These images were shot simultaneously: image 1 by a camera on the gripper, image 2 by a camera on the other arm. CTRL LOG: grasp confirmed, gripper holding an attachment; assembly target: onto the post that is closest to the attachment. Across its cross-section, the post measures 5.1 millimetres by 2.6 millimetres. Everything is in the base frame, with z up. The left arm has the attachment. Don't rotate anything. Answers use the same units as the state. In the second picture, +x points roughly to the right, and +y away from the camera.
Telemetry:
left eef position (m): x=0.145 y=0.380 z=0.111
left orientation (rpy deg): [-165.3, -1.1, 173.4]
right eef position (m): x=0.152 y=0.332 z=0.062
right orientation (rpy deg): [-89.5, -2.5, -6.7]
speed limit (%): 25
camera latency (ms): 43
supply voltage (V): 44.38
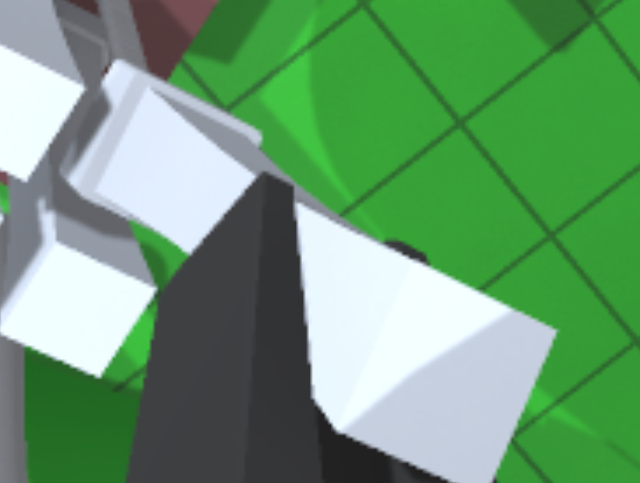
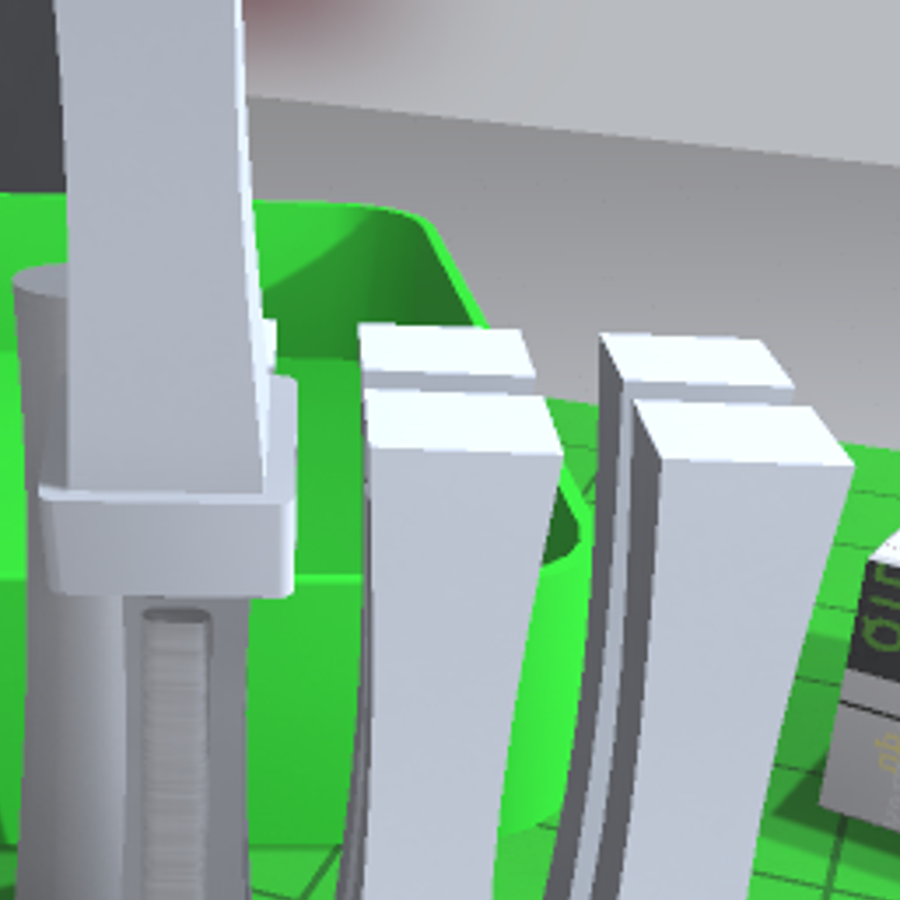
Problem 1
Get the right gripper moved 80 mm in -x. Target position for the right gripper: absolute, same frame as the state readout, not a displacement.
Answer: x=0.072 y=0.332 z=0.062

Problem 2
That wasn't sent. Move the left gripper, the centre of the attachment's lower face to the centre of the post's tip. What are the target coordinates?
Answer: x=0.145 y=0.380 z=0.105
